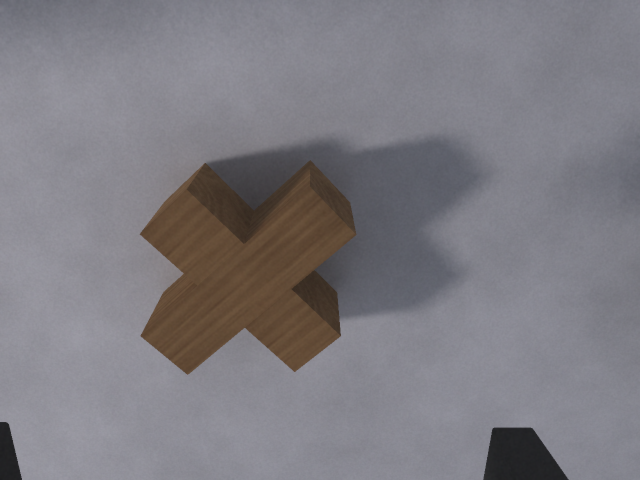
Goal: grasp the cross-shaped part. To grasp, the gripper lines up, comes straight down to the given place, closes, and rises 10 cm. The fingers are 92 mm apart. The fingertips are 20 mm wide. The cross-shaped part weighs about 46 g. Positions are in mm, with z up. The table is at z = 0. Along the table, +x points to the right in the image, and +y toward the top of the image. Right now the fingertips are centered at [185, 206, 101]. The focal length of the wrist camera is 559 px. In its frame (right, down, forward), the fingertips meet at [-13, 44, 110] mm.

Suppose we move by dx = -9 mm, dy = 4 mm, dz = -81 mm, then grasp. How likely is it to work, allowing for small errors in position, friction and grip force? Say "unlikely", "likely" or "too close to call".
likely

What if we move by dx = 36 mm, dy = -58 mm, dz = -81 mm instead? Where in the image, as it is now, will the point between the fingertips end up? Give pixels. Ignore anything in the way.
[379, 419]

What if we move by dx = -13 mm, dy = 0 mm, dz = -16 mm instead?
[202, 410]

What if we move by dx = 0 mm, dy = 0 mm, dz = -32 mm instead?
[266, 368]
